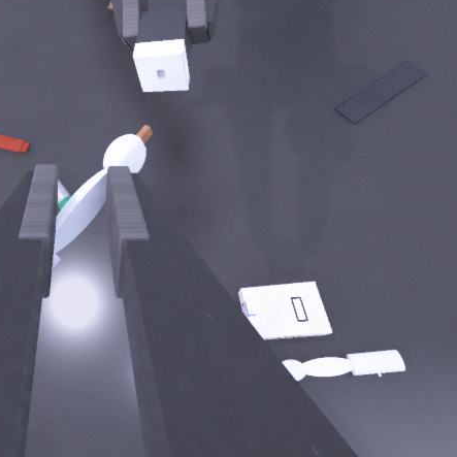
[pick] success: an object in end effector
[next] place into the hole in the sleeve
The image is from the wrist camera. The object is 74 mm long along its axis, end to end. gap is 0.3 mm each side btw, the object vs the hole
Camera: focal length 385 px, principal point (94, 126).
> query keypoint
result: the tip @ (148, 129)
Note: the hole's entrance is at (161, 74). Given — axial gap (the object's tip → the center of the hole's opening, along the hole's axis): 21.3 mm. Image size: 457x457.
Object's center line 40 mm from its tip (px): (64, 229)
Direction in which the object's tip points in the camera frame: [0.64, -0.70, 0.32]
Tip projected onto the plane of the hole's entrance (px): (156, 79)
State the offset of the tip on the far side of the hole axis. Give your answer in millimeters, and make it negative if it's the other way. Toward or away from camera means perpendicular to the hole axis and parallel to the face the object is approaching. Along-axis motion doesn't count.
3
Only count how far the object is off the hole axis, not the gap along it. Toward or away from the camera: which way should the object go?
Toward the camera
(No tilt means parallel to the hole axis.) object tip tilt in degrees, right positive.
28
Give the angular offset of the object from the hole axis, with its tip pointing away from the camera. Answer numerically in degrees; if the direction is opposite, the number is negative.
-8
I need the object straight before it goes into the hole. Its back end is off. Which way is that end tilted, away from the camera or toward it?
Away from the camera.
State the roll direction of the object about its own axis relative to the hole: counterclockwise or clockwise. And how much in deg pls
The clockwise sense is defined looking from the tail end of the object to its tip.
Hard to tell from this view: somewhere between 4 degrees clockwise and 27 degrees counterclockwise. I'd look again from closer, or from another side.
